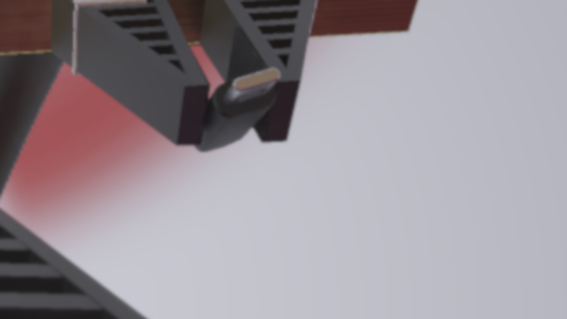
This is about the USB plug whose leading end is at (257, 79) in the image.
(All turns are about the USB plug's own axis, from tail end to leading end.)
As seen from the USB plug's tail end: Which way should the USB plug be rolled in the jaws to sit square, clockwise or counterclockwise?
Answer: Counterclockwise
